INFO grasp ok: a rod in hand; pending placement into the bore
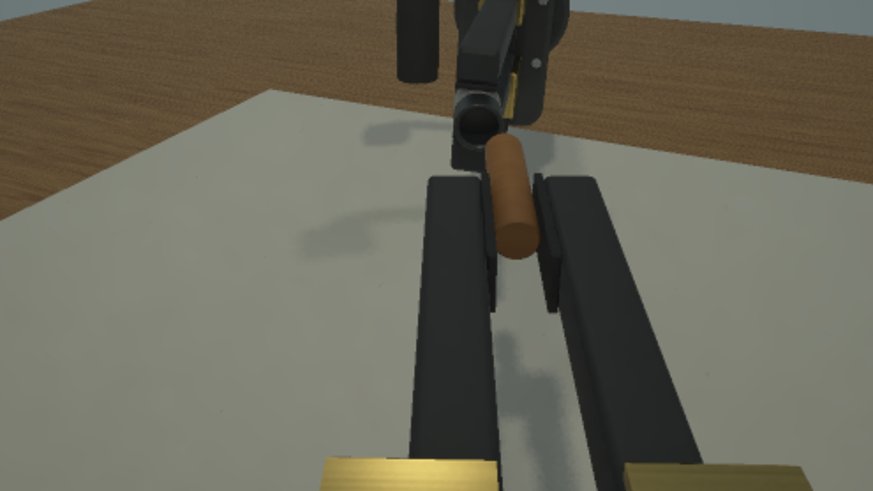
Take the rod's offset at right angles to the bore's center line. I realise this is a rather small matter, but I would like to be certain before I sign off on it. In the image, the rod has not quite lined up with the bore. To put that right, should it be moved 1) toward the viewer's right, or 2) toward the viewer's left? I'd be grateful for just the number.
2
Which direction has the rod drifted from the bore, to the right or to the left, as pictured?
It has drifted to the right.
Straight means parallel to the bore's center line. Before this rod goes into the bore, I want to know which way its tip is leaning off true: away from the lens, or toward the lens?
Toward the lens
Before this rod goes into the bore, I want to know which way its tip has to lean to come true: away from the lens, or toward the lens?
Away from the lens
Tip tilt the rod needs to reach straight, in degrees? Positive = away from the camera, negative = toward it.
+2°
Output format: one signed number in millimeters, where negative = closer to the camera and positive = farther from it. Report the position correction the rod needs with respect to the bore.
7.9
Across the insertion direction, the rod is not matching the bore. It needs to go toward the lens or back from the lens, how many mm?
Back from the lens, 7.9 mm.
